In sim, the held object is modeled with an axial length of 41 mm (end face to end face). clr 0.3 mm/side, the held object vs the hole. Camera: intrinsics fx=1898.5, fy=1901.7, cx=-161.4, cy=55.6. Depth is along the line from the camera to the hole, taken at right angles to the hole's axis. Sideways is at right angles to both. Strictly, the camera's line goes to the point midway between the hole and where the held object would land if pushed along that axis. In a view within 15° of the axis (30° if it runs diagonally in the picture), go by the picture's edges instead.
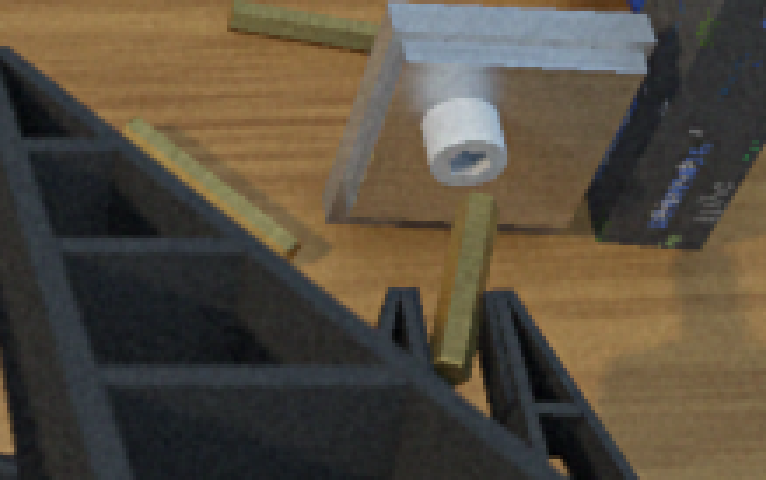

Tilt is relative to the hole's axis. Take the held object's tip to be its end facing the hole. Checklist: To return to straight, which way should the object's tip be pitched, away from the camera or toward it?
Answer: The tip should be pitched 16° toward the camera.

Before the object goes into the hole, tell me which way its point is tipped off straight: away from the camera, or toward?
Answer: Away

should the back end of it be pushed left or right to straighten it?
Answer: right
